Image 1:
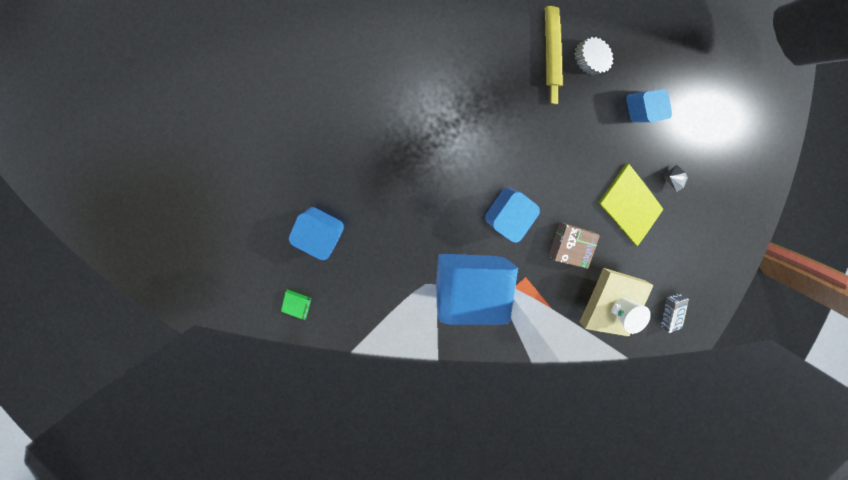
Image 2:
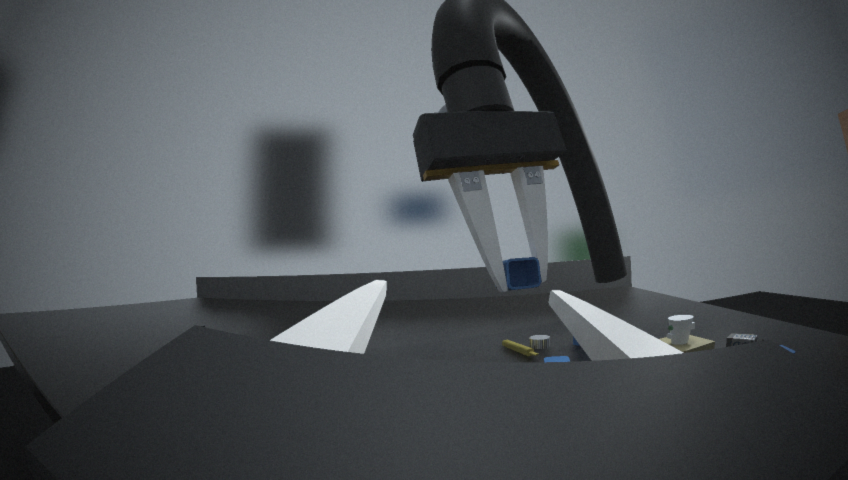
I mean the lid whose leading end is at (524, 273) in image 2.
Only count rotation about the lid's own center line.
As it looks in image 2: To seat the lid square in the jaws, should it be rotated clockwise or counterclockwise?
counterclockwise

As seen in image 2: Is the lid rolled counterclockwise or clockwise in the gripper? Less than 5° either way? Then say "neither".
clockwise

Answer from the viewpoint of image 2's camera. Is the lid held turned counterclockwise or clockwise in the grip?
clockwise
